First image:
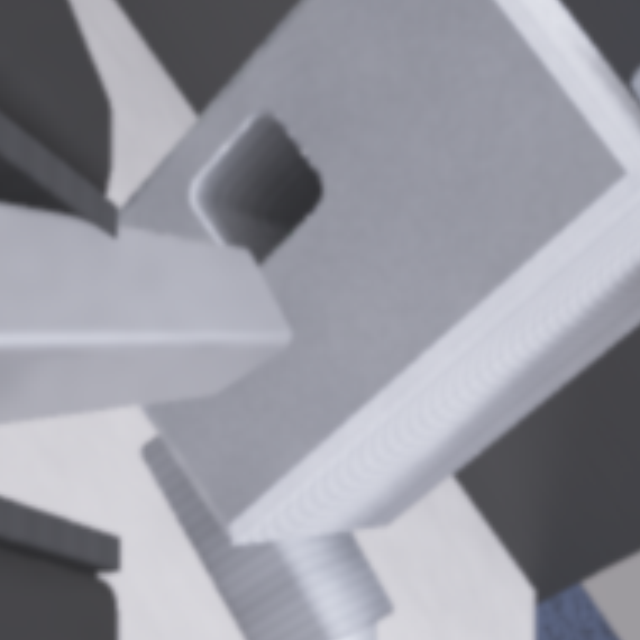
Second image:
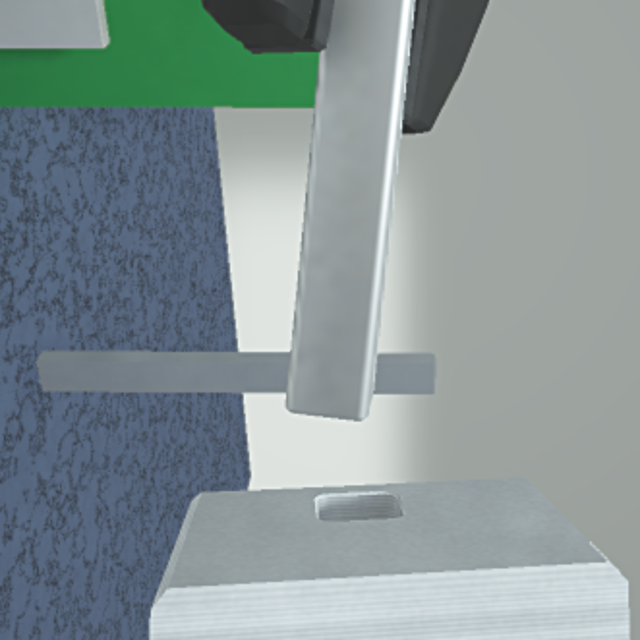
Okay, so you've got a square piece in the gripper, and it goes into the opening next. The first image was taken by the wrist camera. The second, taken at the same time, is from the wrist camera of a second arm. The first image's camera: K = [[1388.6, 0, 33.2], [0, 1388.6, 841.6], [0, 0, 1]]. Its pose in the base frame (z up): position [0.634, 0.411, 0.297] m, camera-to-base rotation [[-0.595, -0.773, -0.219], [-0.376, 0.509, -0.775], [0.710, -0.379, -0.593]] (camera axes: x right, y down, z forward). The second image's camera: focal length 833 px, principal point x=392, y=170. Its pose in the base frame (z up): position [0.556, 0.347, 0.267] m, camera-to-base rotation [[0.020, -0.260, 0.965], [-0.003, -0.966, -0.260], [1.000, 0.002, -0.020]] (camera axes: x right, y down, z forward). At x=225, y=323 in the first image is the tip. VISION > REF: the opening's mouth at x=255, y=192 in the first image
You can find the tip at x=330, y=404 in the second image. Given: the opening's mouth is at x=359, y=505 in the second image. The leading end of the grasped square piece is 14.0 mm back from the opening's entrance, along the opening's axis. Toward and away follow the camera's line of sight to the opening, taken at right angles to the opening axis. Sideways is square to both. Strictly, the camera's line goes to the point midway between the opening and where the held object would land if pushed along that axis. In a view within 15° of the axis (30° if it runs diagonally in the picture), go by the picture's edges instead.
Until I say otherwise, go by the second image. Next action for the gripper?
Tilt the square piece's tail end 6 deg left and 10 deg away from the camera, pivoting on its tip. Roll it 10 deg counterclockwise, as seen from its tail end. Shift the square piece 3.1 mm right and 12.2 mm away from the camera. Then guide it straight in.
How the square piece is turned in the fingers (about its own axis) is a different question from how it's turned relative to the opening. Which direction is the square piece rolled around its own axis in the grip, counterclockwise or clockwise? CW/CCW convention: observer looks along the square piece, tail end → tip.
counterclockwise
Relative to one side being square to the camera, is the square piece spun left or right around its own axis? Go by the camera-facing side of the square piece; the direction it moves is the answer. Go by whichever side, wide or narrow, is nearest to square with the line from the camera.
left
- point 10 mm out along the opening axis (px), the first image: x=200, y=173
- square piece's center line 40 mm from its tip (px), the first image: x=13, y=320
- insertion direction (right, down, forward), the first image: [0.56, -0.22, 0.79]
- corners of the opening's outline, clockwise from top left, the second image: x=316, y=494, x=394, y=491, x=405, y=516, x=319, y=521
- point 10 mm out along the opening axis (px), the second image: x=358, y=417
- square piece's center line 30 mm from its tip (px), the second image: x=359, y=114
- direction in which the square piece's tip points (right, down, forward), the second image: [-0.11, 0.99, 0.08]
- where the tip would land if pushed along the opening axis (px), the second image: x=330, y=544
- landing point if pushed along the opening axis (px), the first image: x=299, y=335
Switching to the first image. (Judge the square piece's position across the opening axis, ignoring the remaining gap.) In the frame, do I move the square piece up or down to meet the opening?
up
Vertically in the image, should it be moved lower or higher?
Higher
